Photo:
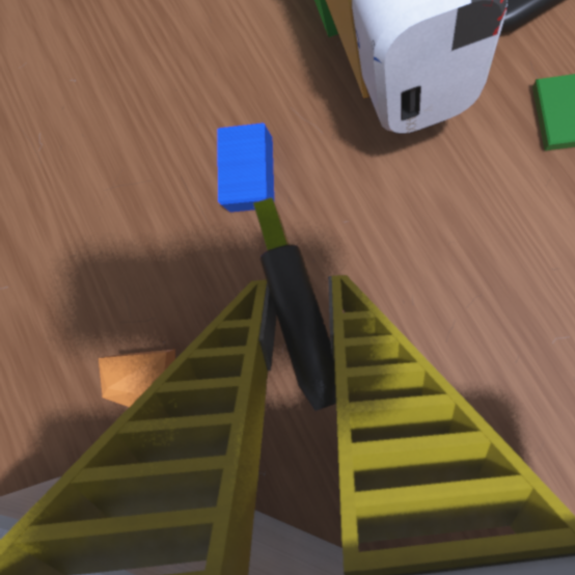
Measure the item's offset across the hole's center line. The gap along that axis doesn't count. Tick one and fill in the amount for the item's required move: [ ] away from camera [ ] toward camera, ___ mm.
Away from camera, 12.0 mm

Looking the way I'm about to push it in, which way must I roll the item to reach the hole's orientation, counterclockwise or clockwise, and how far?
Counterclockwise, 8°.

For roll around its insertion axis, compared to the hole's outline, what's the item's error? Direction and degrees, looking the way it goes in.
Clockwise 8°

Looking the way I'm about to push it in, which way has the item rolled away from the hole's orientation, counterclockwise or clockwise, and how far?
Clockwise, 8°.

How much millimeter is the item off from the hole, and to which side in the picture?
43.0 mm to the left

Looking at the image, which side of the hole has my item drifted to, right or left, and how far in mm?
Left, 43.0 mm

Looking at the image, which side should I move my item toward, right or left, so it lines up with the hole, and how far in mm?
Right, 43.0 mm
